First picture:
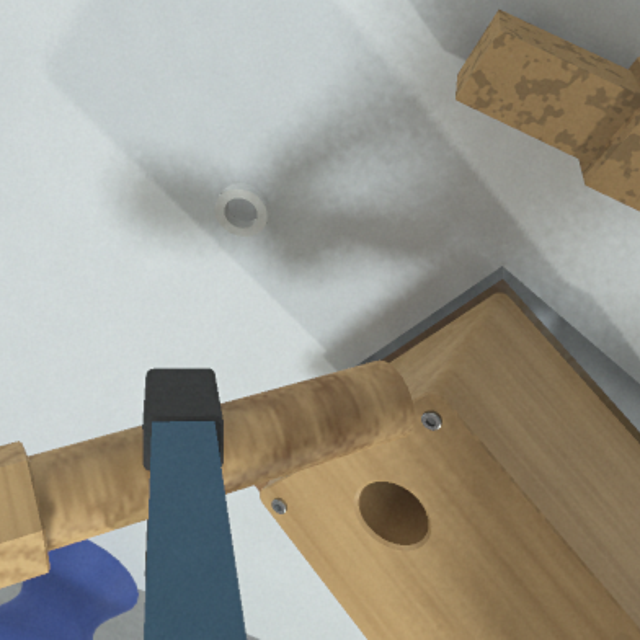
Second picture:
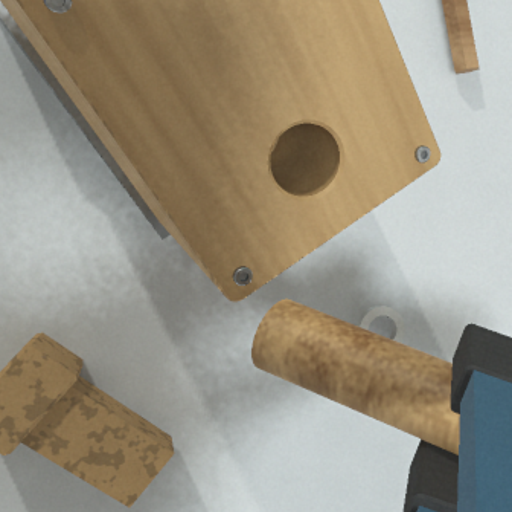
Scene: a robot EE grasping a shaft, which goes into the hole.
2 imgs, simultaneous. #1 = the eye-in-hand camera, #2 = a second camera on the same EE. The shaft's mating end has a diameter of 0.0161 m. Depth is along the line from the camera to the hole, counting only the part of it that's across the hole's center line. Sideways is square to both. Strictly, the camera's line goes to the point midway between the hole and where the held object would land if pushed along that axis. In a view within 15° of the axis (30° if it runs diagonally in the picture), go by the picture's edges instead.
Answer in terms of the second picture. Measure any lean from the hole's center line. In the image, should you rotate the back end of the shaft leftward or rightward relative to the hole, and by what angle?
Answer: Leftward, 32°
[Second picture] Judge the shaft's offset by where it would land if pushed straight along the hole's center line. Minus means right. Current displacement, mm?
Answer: 15 mm
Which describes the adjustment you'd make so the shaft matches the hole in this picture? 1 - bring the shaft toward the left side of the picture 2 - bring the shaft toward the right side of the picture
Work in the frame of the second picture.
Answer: 2
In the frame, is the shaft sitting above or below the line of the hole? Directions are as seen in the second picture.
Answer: Below
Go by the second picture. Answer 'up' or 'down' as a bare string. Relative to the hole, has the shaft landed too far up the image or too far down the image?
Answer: down
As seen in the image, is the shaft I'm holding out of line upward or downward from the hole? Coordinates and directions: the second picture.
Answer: downward
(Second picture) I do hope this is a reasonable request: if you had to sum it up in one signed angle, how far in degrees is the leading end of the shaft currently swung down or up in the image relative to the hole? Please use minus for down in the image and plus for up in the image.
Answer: +11°
